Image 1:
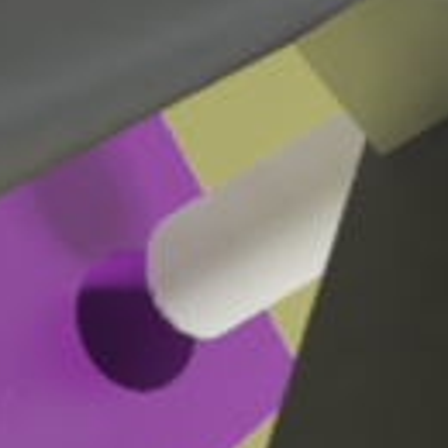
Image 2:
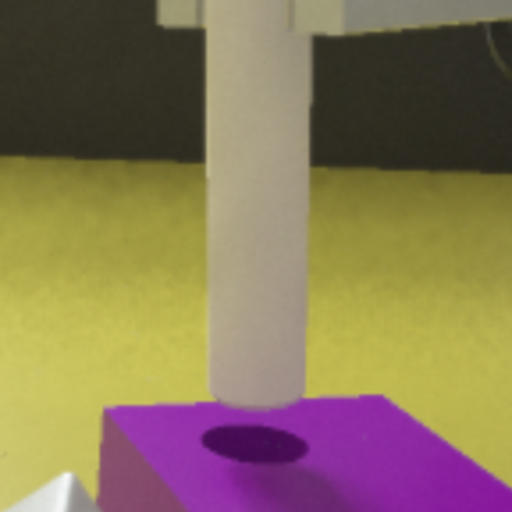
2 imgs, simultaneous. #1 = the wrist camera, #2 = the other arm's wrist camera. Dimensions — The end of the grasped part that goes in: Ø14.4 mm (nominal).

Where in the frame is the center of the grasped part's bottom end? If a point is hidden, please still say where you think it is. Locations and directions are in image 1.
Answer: (189, 277)
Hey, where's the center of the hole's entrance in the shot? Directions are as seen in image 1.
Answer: (139, 318)
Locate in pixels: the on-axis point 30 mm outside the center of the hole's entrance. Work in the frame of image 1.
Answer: (330, 189)
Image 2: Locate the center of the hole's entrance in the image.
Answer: (254, 443)
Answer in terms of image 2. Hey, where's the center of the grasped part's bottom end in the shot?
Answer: (256, 396)
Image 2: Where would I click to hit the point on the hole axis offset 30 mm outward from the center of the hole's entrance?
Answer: (274, 251)
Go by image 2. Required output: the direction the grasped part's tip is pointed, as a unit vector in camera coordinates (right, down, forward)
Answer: [0.03, 0.95, 0.31]
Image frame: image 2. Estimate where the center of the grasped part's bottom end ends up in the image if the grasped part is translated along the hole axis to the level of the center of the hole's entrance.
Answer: (251, 445)
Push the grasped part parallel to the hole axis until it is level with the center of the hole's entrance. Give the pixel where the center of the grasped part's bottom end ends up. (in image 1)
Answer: (141, 310)
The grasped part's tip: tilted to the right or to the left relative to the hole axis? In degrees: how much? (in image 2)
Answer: 5° right
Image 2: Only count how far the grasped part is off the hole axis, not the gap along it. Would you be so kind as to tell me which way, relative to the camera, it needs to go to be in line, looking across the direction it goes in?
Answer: Away from the camera
